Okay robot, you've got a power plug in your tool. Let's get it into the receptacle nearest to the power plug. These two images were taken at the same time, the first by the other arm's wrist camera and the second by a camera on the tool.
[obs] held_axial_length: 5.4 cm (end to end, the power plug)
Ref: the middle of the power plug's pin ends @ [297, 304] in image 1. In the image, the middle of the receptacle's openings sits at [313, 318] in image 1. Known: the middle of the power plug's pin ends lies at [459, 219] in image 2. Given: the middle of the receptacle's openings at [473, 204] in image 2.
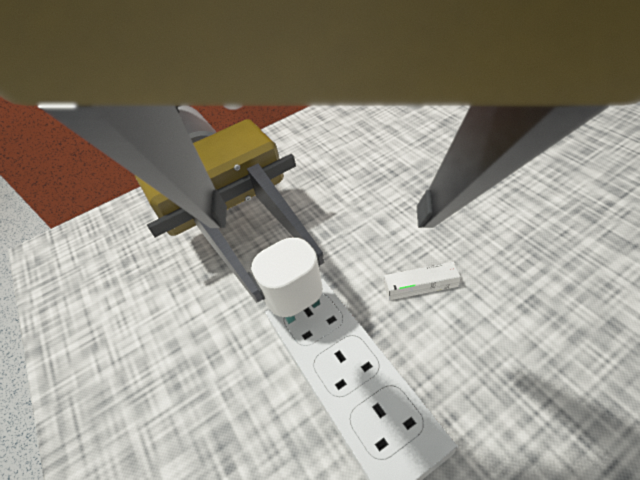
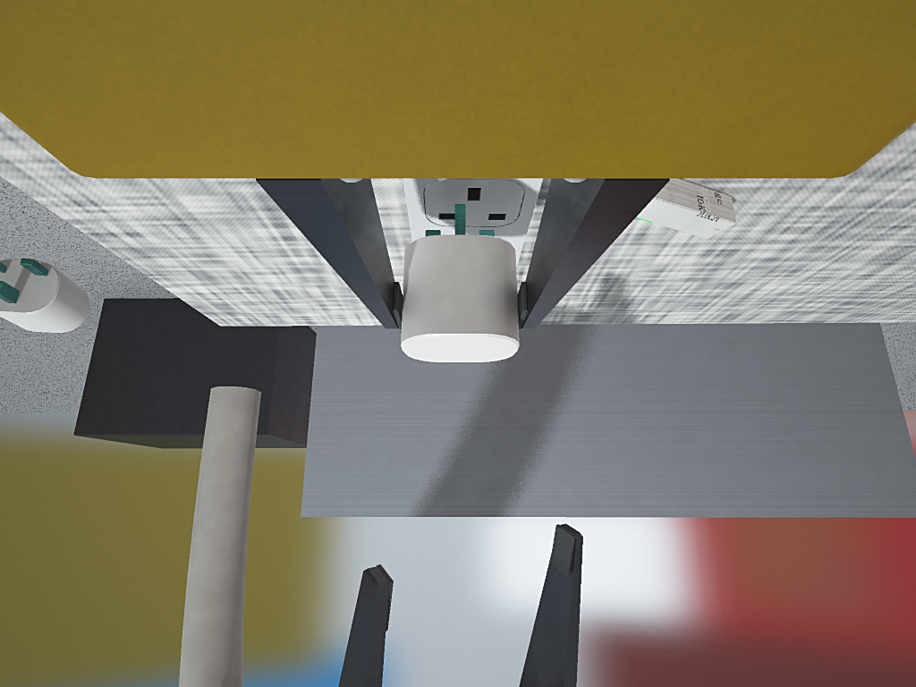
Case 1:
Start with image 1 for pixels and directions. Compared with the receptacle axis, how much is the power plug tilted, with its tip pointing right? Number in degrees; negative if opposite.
0

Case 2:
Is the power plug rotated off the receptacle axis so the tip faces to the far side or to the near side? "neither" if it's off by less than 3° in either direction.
neither
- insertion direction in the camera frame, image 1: [0.12, 0.65, 0.75]
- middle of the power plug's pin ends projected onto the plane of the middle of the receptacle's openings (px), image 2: [459, 190]
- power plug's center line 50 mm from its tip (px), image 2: [460, 340]
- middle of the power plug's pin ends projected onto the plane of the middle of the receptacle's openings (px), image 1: [299, 313]
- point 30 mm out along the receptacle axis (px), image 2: [473, 269]
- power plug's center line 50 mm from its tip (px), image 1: [284, 264]

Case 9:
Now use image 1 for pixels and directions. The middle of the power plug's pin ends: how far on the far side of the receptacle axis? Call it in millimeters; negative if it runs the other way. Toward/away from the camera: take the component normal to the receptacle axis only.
+8.3

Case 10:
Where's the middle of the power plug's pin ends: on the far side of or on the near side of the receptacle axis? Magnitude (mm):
far side, 8.3 mm
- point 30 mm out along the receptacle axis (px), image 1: [307, 297]

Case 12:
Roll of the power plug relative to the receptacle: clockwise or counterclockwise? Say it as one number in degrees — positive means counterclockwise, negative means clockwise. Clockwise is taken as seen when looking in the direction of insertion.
+1
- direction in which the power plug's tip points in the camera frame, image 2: [0.00, -0.96, 0.29]

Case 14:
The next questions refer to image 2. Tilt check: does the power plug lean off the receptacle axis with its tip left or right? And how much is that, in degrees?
0°
